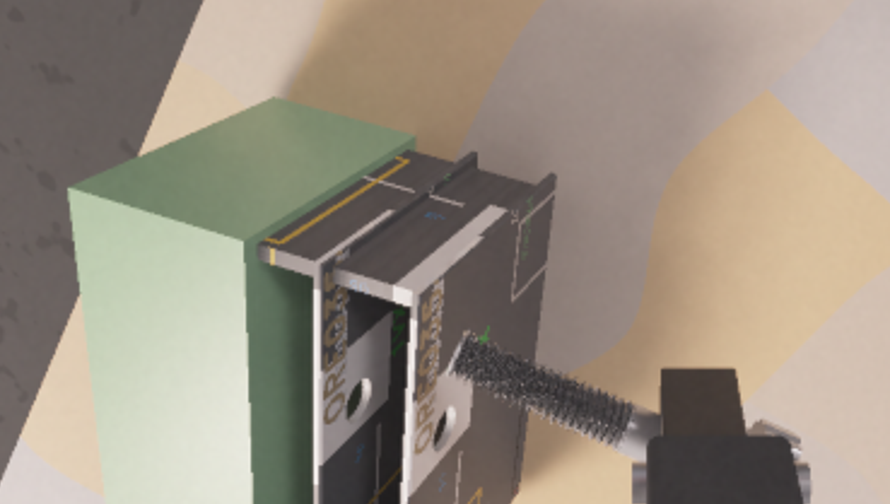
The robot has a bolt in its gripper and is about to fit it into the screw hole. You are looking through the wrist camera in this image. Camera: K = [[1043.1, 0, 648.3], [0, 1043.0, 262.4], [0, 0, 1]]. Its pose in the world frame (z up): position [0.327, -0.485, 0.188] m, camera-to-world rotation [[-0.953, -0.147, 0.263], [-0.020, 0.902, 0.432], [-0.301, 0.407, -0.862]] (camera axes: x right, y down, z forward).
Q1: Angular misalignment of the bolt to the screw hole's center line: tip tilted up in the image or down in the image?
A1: Up
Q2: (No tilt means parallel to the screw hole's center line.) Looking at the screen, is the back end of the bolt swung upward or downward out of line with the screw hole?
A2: downward
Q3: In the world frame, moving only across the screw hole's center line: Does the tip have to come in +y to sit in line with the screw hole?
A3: Yes
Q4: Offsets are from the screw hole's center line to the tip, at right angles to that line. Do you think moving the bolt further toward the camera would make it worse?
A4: Yes
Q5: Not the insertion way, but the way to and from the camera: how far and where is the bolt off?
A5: 40 mm too close to the camera
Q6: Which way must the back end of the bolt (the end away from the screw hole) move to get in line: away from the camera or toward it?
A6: Toward it
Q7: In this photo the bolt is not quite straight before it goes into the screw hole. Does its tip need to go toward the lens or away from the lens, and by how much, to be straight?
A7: Away from the lens, 18°
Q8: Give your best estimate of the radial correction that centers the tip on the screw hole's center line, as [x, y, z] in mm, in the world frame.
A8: [4.7, 34.1, -23.2]
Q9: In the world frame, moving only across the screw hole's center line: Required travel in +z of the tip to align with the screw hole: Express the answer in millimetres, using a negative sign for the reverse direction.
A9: -23
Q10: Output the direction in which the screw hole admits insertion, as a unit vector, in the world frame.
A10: [0.99, -0.14, 0.00]
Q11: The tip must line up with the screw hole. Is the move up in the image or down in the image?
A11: Down
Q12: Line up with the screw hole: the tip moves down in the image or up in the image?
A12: Down
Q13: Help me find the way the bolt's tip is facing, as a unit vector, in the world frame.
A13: [0.90, -0.39, 0.18]
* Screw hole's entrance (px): (444, 429)
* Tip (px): (455, 352)
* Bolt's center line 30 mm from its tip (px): (639, 433)
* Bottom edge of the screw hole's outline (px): (436, 452)
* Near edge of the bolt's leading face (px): (454, 352)
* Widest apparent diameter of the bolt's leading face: 52 px
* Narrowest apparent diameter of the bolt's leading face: 2 px
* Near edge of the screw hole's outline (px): (436, 427)
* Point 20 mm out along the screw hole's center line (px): (543, 462)
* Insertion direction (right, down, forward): [-0.94, -0.27, 0.20]
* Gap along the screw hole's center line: 12 mm
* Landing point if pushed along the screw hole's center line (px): (385, 330)
